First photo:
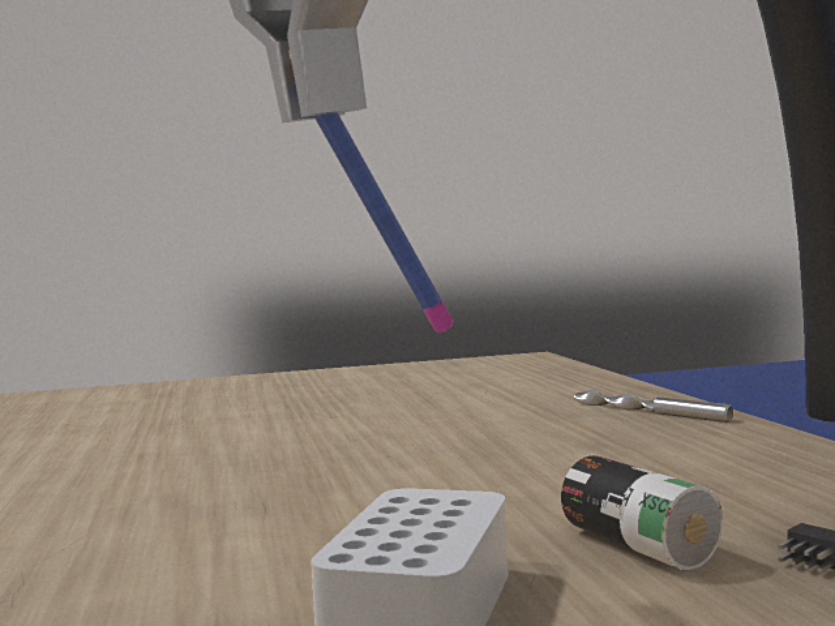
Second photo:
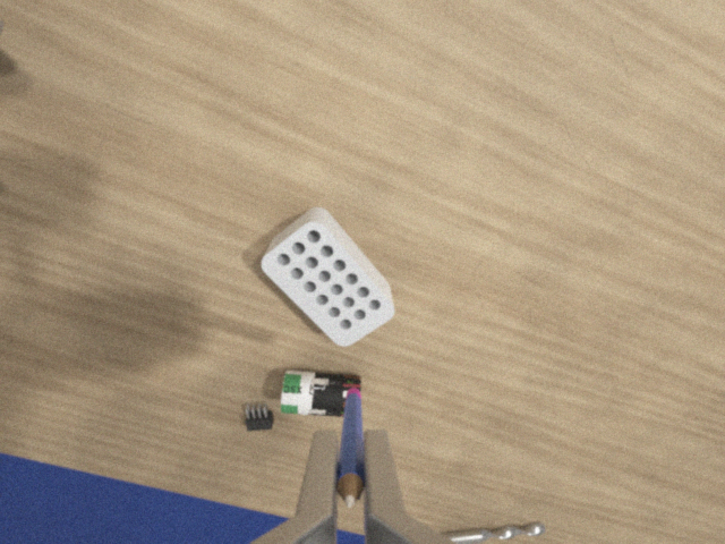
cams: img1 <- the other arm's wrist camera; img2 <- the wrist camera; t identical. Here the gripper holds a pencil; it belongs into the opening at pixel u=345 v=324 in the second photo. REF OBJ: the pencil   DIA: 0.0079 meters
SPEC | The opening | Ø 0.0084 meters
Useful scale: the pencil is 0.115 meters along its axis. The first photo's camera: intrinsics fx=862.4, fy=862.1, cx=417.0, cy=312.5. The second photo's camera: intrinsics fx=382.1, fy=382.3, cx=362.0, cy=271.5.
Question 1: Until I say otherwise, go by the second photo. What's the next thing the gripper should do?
Tilt the pencil's back end 32 degrees away from the viewer, pivoting on its leading end. Move the pencil 5.1 mm to the left. Then slide it straight in.
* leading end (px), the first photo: (445, 327)
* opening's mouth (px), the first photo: (461, 502)
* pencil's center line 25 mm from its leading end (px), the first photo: (415, 273)
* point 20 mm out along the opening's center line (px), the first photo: (458, 451)
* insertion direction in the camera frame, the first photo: [0.05, 1.00, 0.08]
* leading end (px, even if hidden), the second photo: (353, 395)
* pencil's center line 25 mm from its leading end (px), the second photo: (353, 407)
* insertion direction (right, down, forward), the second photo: [-0.03, -0.44, 0.90]
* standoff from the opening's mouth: 67.4 mm
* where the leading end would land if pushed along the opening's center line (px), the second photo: (353, 323)
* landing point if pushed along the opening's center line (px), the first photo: (452, 500)
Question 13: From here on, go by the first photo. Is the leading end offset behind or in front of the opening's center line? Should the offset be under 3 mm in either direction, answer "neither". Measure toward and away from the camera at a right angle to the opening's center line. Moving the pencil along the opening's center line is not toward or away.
behind
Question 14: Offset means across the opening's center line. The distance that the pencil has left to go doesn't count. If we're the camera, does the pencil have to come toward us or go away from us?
toward us
